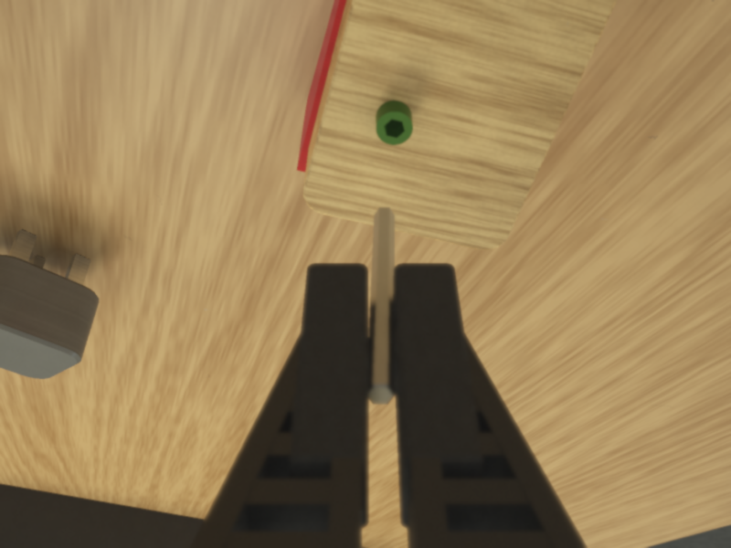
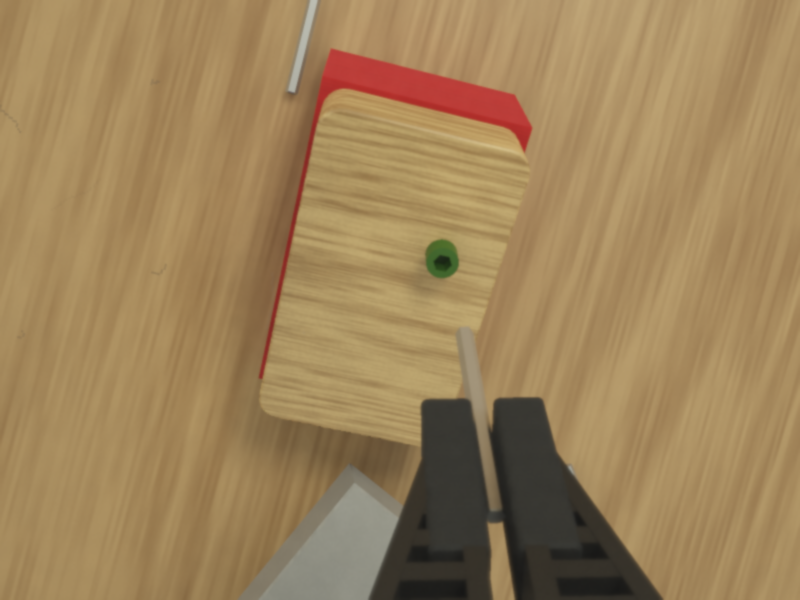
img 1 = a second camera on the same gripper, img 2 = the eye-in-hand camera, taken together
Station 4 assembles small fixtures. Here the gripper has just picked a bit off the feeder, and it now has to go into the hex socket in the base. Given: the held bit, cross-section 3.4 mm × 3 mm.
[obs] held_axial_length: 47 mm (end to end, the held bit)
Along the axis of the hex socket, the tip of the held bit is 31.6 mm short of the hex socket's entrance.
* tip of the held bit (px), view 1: x=384, y=214
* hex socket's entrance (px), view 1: x=394, y=128
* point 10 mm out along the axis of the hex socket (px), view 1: x=395, y=153
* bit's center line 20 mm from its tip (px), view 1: x=383, y=276
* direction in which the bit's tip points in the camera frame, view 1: [0.03, -0.51, 0.86]
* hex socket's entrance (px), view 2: x=442, y=263
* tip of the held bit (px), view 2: x=464, y=332
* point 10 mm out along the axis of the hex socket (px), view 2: x=445, y=282
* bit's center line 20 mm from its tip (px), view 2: x=475, y=399
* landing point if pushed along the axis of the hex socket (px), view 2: x=453, y=264
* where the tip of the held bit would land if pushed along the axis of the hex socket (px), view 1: x=382, y=126

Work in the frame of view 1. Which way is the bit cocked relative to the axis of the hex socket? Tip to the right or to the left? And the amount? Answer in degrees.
1° right

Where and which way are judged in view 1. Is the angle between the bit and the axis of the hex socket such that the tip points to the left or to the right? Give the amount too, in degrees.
1° right

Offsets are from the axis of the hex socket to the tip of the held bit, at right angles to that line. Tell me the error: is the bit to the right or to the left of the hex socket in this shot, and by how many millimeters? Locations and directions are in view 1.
To the left, 2 millimeters

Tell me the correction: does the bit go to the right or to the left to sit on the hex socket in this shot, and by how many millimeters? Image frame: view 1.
To the right, 2 millimeters

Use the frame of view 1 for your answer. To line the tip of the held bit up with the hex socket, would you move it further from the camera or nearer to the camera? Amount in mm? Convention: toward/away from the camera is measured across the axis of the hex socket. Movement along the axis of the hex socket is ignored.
0 mm

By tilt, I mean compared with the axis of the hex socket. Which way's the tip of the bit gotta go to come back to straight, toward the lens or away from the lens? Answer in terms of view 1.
Toward

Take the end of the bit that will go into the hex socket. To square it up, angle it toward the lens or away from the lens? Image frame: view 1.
Toward the lens

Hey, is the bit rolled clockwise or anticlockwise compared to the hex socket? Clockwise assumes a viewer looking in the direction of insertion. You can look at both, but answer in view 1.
anticlockwise

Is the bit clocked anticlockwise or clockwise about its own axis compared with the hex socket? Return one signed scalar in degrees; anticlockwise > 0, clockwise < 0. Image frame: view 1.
15
